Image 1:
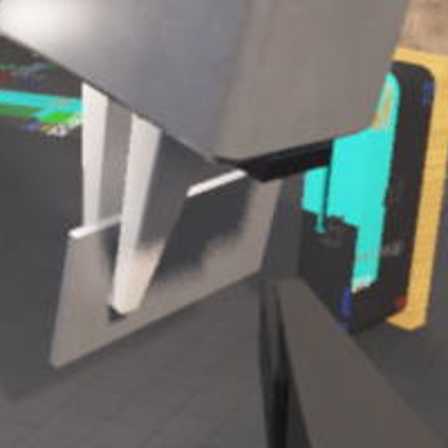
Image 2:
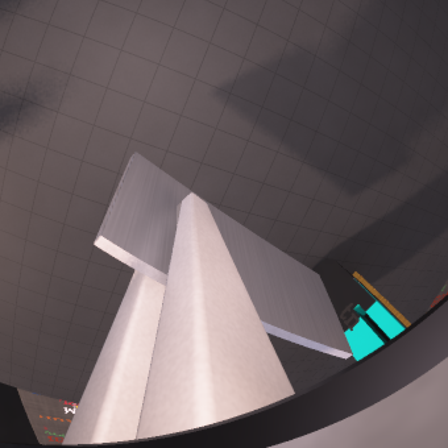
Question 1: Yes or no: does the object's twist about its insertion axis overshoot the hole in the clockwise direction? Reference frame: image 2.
Yes
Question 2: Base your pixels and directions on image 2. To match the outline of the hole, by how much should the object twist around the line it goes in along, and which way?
Anticlockwise, 12°.
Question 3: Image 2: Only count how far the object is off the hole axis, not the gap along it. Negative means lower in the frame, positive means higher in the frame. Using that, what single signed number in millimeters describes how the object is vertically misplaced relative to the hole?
+4 mm
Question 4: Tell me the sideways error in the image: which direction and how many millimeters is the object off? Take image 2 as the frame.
Left, 5 mm
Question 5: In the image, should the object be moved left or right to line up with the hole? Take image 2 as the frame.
Right
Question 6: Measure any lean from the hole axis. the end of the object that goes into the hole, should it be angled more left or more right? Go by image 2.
left
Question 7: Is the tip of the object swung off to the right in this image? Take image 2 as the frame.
Yes.
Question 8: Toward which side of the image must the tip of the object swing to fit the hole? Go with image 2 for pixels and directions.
Left
